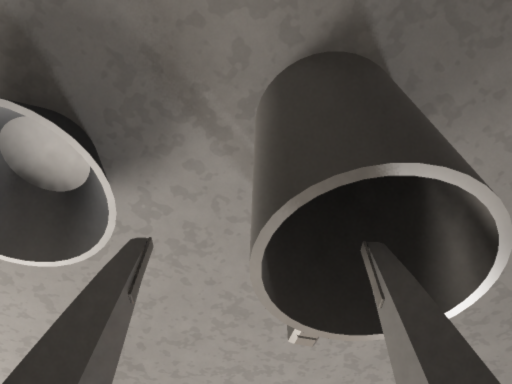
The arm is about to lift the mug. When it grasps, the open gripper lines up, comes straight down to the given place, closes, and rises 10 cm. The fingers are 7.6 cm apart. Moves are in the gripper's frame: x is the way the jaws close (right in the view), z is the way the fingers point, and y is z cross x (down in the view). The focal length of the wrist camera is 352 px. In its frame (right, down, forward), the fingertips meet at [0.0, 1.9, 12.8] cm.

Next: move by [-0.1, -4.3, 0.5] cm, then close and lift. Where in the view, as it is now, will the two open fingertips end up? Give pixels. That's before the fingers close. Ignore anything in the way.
[131, 127] and [383, 131]

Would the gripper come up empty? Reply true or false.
true
